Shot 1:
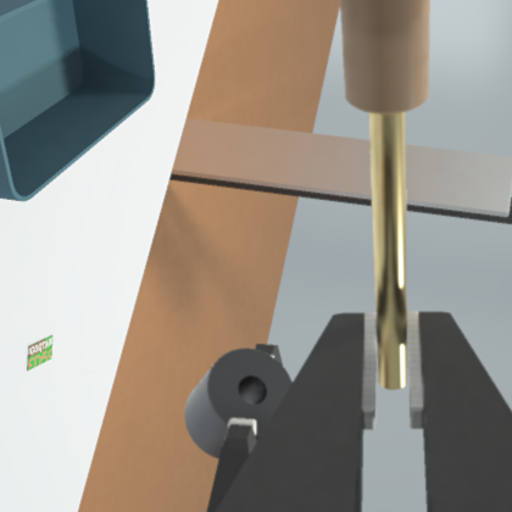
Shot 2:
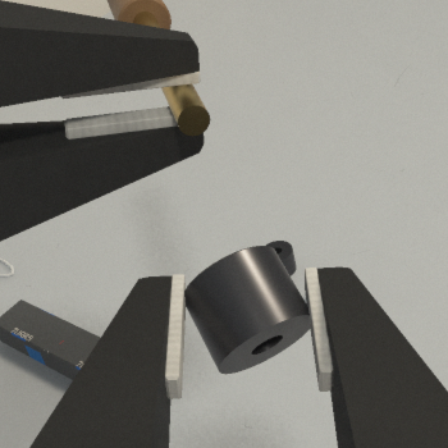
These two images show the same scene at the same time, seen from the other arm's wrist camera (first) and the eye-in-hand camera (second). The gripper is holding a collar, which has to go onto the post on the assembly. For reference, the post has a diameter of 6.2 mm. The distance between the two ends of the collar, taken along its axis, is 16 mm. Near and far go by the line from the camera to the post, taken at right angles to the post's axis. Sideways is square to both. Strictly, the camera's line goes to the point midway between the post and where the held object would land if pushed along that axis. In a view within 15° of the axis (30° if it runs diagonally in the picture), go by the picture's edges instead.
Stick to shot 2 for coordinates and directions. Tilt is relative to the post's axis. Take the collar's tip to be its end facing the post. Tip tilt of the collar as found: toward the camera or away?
As found, the tip is tilted 34° toward the camera.
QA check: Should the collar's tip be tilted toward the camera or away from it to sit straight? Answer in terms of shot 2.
The tip should be tilted 34° away from the camera.
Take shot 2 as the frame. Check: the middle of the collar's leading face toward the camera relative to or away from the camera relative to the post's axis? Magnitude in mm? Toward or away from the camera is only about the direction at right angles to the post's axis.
Away, 30.9 mm
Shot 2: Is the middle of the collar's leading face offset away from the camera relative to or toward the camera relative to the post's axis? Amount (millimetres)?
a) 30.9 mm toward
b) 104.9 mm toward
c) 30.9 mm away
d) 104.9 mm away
c
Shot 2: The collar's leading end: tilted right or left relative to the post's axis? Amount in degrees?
Left, 5°
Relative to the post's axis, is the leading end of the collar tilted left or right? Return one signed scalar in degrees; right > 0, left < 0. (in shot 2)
-5
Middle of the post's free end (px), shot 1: (392, 379)
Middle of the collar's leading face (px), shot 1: (252, 389)
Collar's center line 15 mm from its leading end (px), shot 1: (229, 415)
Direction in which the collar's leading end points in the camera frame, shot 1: [0.49, -0.55, -0.68]
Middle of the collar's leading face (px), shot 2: (229, 275)
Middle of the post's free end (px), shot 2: (194, 120)
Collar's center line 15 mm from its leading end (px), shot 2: (264, 340)
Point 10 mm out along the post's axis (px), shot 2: (205, 142)
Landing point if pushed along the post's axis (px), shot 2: (221, 257)
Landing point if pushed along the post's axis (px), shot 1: (249, 368)
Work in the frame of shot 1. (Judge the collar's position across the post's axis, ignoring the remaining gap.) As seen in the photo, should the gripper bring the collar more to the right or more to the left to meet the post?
It should bring it more to the right.
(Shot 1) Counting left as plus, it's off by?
30.4 mm
